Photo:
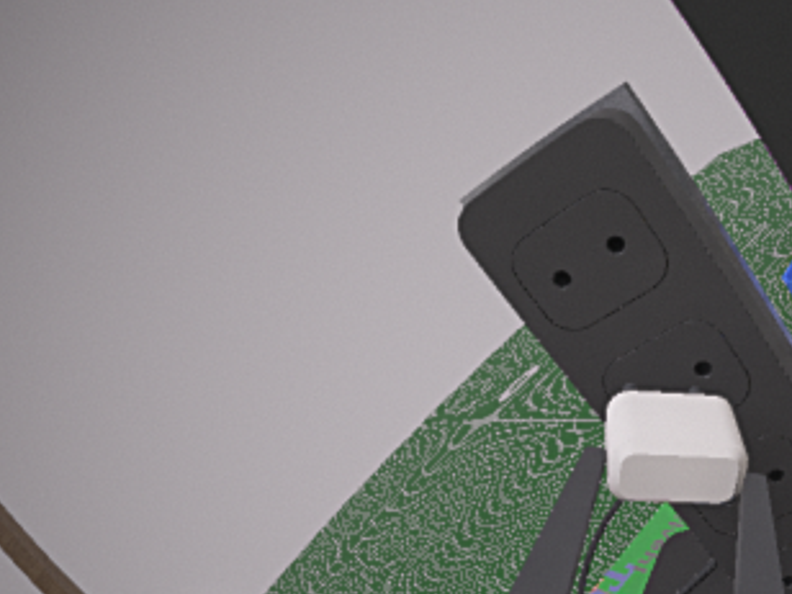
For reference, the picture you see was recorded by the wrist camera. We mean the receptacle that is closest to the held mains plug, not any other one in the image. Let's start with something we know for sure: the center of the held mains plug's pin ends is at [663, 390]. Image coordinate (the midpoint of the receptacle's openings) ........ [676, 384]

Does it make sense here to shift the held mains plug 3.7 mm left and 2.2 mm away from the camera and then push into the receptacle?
No. That move goes the wrong way. Tilt the held mains plug's tail end 9 deg left, pivoting on its tip. Roll it 40 deg counterclockwise, as seen from its tail end. Move the held mains plug 3.7 mm right and 2.2 mm away from the camera. Then push it straight in.

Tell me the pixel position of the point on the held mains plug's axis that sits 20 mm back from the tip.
[669, 427]

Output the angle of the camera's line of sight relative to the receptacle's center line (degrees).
29

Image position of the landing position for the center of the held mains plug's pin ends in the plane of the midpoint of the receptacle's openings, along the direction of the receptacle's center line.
[665, 375]

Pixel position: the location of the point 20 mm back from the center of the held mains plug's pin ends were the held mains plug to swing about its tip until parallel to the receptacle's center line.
[657, 427]

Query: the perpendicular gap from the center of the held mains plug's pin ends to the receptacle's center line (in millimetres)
4.3
